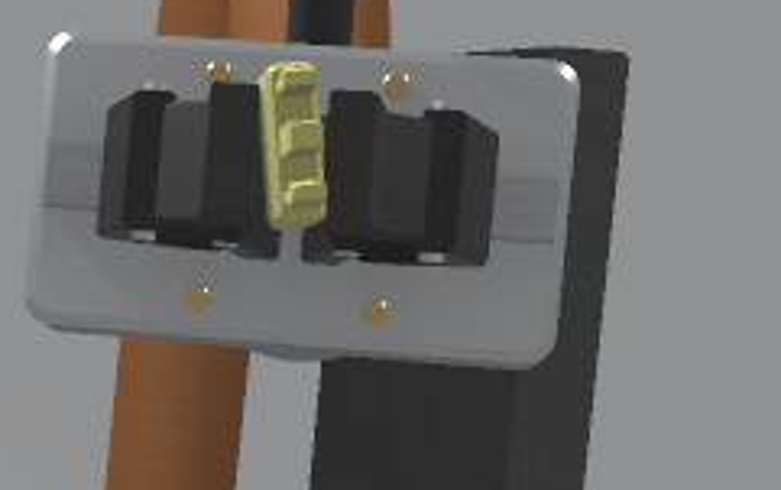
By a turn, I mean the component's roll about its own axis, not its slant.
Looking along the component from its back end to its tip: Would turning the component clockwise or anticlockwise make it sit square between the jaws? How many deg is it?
9 degrees anticlockwise
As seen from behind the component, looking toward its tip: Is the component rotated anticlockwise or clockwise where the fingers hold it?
Clockwise
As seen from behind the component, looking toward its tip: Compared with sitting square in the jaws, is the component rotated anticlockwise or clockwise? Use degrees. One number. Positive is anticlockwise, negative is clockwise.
-9
